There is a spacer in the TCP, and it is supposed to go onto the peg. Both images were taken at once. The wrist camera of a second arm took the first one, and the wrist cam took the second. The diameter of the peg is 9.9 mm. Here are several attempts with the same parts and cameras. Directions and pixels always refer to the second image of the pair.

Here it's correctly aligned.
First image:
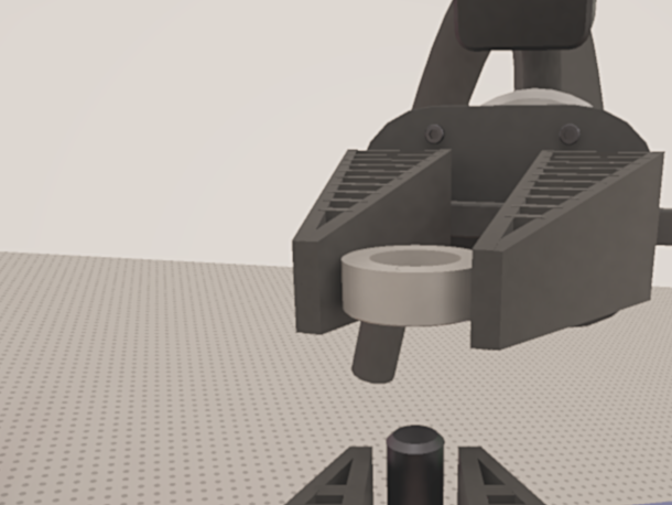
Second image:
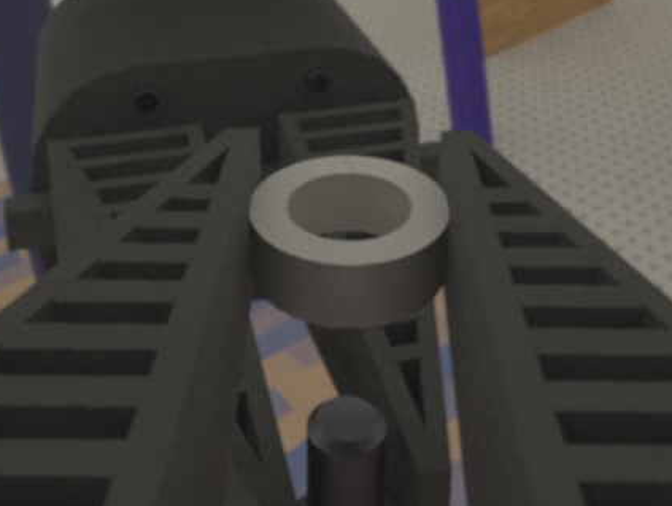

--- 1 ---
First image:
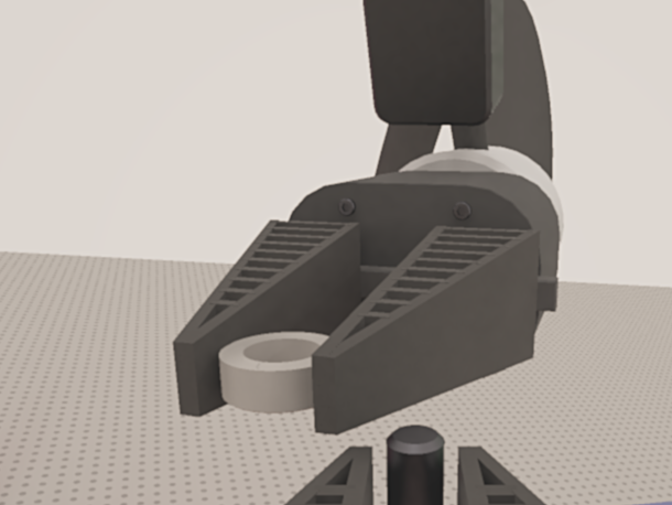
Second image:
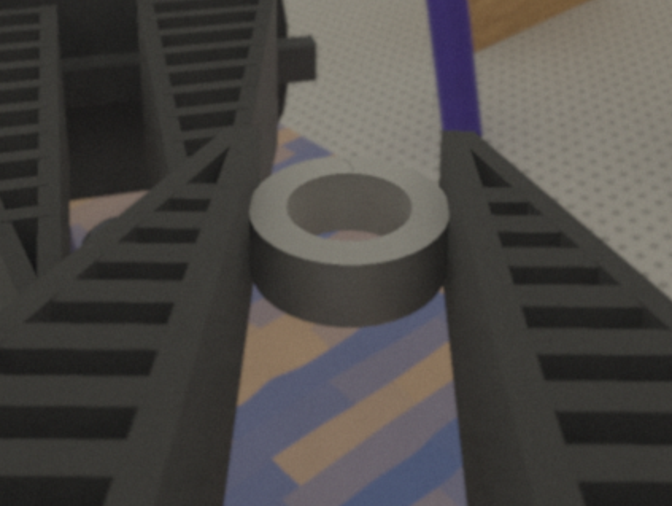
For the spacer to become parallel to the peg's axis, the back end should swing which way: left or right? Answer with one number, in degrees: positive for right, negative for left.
0
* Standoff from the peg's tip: 1.4 mm

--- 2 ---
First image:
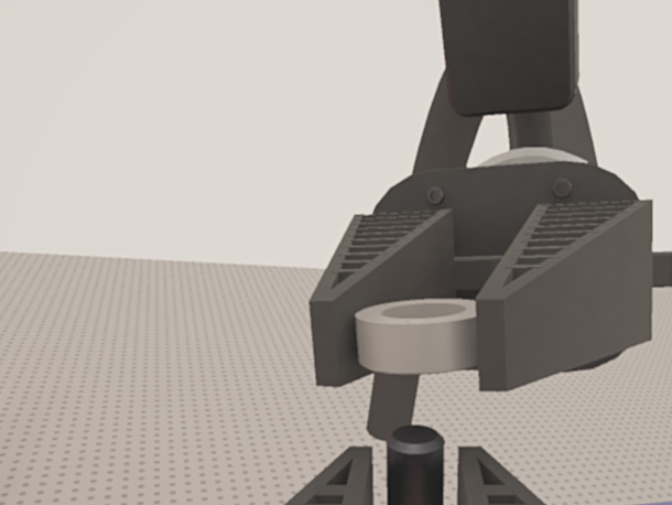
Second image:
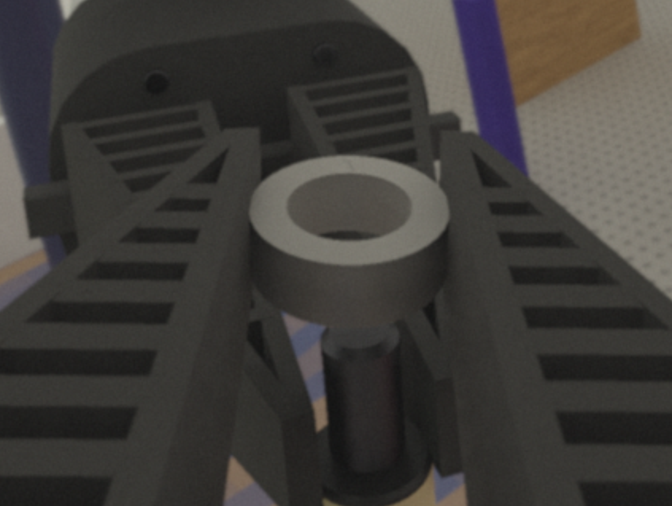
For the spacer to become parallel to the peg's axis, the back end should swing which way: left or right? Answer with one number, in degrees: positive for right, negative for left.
-4
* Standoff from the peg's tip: 11.9 mm
